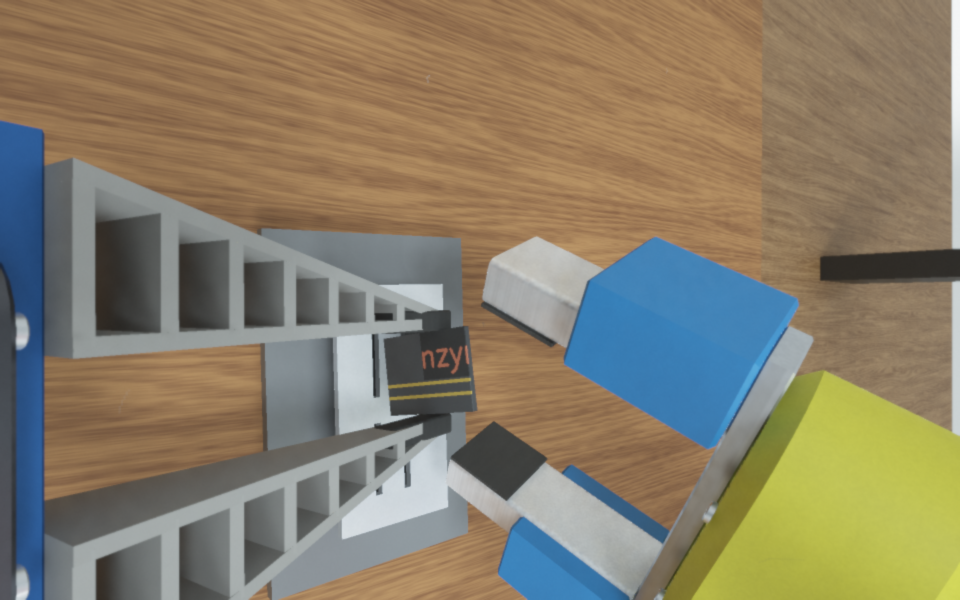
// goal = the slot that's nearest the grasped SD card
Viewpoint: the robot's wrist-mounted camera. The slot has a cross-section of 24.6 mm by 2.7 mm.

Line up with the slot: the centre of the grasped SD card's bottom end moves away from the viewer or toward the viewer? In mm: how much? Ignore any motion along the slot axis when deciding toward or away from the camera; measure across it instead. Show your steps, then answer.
Leading end at [388, 376], slot at [375, 361]
Gap along the axis ≈ 16.9 mm
Pushed straight in, it lands at [363, 372]
Its miss has a component of 10.2 px toward the viewer
Scale that way ≈ 2.63 px/mm
Offset = 10.2 / 2.63 = 3.9 mm
Answer: 3.9 mm away
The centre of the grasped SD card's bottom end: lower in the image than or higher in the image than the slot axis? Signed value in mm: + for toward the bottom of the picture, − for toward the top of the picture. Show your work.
Leading end at [388, 376], slot at [375, 361]
Gap along the axis ≈ 16.9 mm
Pushed straight in, it lands at [363, 372]
Its miss has a component of 12.4 px toward the bottom of the picture
Scale that way ≈ 3.0 px/mm
Offset = 12.4 / 3.0 = 4.1 mm
Answer: 4.1
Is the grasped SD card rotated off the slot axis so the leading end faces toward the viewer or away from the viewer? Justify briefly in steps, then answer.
If it were straight, the grasped SD card would be seen about 31° from end-on
It's seen about 46° from end-on
Its rear end leans 46 - 31 = 15° away from the viewer, so its leading end points toward the viewer
Answer: Toward
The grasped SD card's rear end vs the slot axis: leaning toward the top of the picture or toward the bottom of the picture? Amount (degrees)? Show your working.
Leading end at [388, 376]
30 mm back along its center line: [465, 368]
If it were straight, that would be at [444, 387]
The difference has a component of 22.3 px toward the top of the picture
At about 3.63 px/mm, that's 22.3 / 3.63 = 6.1 mm
Its rear end leans asin(6.1 / 30) = 12° that way, so its leading end points toward the bottom of the picture
Answer: 12° up
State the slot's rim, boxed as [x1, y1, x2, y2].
[371, 325, 380, 398]
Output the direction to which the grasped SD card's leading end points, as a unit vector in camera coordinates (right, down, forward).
[-0.81, 0.15, 0.56]
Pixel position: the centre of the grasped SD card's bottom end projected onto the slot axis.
[401, 365]
